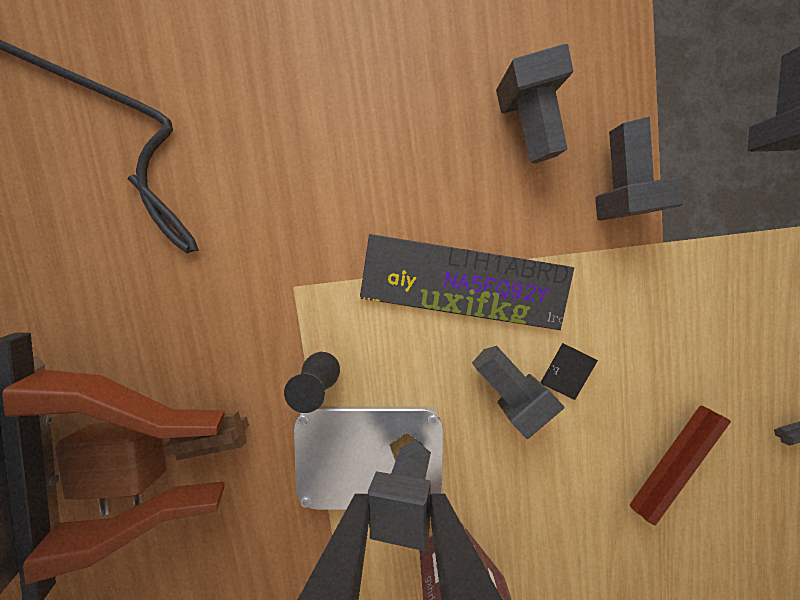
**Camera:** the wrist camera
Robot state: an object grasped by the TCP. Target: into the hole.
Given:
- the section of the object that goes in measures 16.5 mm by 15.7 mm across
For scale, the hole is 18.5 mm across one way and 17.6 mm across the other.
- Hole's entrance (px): [406, 450]
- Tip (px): [415, 454]
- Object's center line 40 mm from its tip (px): [397, 519]
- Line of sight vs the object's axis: 39.7°
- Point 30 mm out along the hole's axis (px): [407, 488]
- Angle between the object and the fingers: 18.8°
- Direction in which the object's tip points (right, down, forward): [0.23, -0.22, 0.95]
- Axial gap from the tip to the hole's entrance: 4.8 mm
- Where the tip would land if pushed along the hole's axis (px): [415, 449]
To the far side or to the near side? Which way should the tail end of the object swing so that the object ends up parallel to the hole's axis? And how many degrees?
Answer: Near side, 5.9°
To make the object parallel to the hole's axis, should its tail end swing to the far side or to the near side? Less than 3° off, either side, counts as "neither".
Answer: Near side
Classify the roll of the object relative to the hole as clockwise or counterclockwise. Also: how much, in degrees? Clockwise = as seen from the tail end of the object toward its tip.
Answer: 0.0°
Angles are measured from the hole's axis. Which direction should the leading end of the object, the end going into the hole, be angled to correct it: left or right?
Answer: left
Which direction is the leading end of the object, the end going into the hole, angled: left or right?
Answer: right
